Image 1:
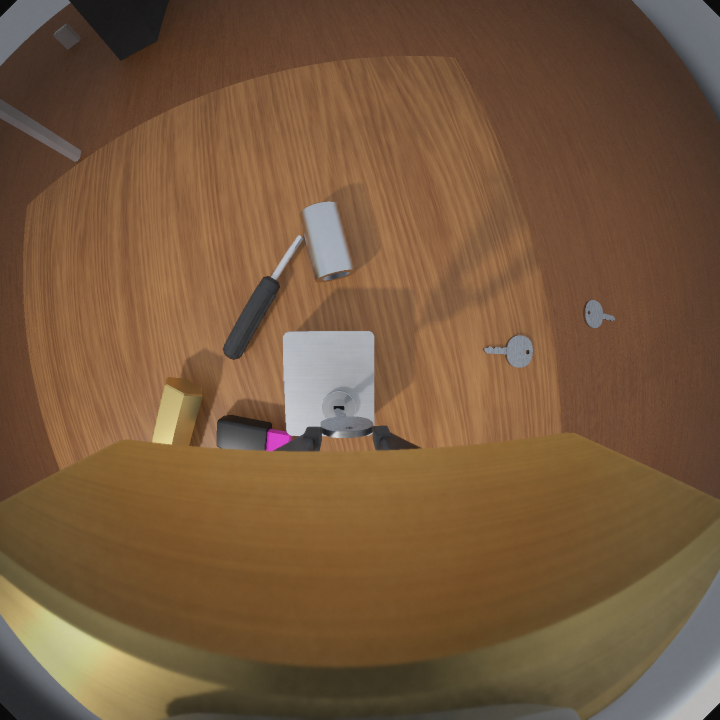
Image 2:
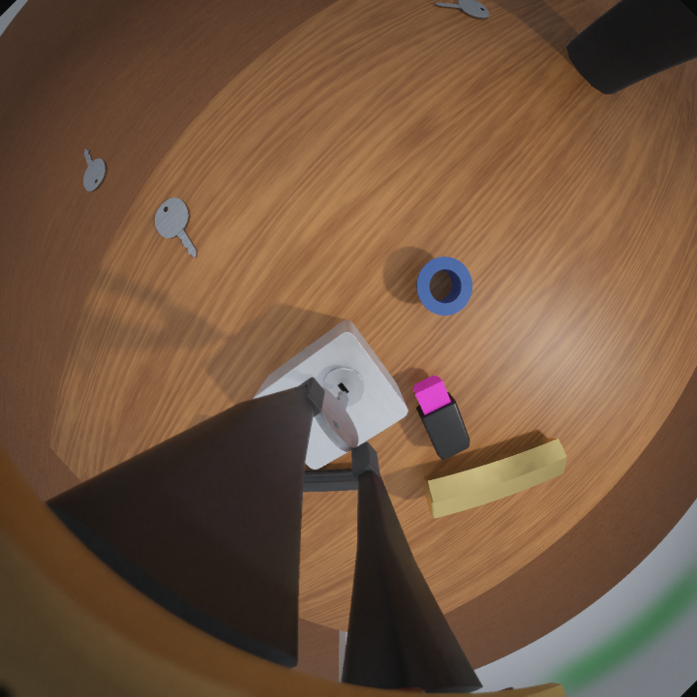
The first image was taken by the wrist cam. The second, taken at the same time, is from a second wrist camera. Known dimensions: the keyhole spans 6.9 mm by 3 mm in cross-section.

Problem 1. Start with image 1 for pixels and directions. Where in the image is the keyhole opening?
(338, 408)
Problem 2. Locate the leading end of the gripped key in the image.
(337, 410)
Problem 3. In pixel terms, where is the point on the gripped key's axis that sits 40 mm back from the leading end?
(348, 429)
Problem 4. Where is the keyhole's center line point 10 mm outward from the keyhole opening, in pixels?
(338, 412)
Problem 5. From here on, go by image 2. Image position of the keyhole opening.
(343, 388)
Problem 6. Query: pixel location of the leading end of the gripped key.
(343, 393)
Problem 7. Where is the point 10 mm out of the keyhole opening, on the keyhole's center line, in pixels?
(343, 396)
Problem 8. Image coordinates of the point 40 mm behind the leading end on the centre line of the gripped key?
(333, 423)
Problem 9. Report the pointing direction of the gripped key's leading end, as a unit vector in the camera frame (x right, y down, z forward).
[0.08, -0.14, 0.99]
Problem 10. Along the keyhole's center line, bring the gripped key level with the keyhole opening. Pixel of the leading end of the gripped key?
(343, 389)
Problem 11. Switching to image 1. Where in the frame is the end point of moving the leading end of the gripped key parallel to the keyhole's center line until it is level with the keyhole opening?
(338, 408)
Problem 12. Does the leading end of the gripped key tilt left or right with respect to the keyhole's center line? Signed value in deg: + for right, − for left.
-9
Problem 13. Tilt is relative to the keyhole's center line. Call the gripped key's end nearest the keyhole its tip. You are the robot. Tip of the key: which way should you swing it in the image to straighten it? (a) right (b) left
a
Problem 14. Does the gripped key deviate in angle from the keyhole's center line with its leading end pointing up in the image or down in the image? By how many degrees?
0°
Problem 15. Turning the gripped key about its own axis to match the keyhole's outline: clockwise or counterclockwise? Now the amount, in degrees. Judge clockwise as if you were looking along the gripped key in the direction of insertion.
0°
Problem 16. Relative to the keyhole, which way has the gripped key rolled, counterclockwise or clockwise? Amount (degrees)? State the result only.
0°
